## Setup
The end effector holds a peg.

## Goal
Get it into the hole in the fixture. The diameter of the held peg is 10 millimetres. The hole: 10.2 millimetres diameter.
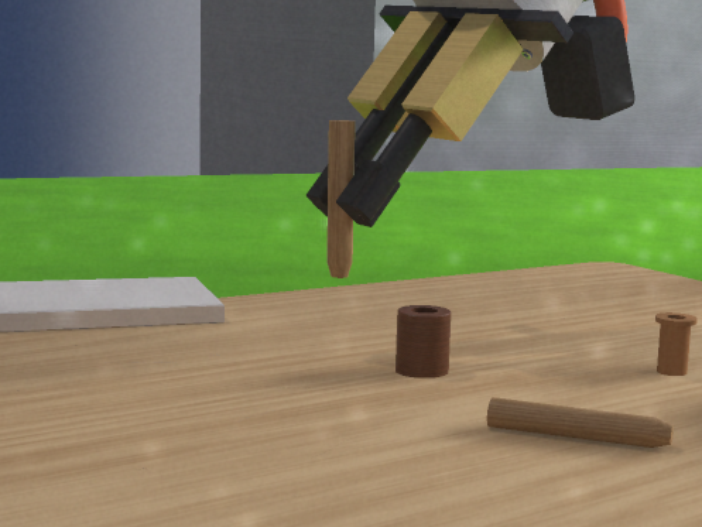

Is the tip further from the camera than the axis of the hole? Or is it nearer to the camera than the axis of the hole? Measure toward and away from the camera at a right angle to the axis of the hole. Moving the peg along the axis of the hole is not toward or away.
Further
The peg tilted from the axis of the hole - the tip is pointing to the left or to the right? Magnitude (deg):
1° right
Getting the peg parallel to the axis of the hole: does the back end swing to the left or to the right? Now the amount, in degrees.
1° right
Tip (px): (339, 276)
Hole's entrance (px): (424, 310)
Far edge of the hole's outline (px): (424, 307)
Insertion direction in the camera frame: [-0.06, 0.98, 0.18]
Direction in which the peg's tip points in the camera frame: [-0.05, 0.98, 0.17]
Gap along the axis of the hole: 8.0 mm
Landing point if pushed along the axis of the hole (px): (338, 296)
